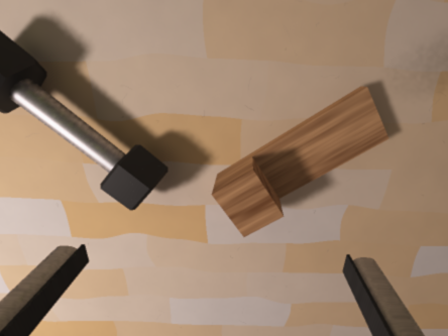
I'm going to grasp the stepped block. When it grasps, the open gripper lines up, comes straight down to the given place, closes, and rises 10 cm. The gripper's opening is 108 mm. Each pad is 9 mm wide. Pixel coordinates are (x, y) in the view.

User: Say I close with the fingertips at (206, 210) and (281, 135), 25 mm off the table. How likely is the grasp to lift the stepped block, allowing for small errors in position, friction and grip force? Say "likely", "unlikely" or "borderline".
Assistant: likely
